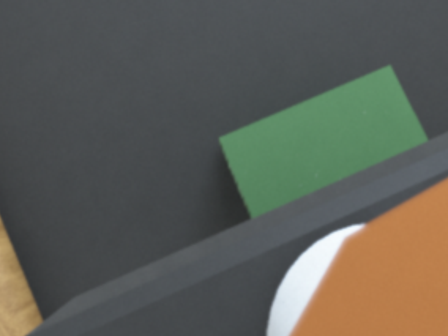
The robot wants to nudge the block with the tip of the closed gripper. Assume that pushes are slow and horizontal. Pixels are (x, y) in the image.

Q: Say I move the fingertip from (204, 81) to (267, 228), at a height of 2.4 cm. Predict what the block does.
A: It slides, and turns counterclockwise by about 55° (seen from above).
